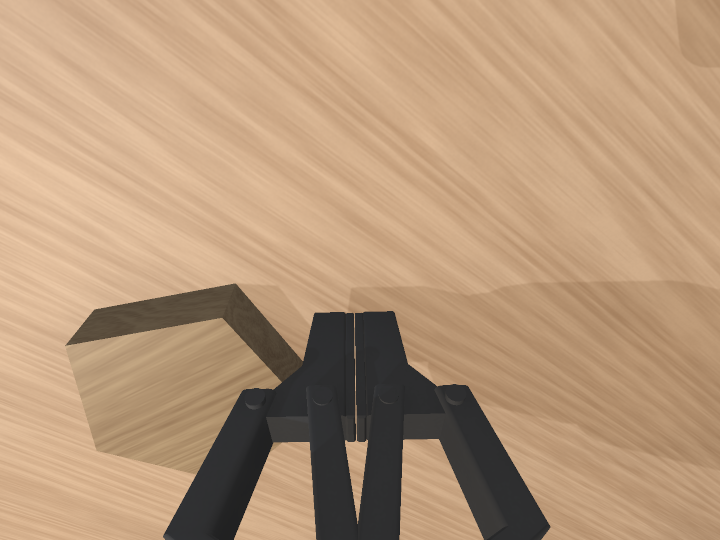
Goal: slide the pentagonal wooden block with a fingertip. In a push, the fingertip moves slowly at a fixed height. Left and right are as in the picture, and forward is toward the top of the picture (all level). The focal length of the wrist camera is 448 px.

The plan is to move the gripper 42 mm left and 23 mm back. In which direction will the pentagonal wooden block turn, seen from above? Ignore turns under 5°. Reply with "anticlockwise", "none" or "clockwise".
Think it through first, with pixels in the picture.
The push goes from (354, 325) to (219, 384).
In the picture, it goes mostly left.
The center of mass is at (196, 388). Projected to the push's height, it's at (192, 398).
The push's line passes through the center of mass.
Pushing left, through the center of mass, slides it with almost no turn.
Answer: none
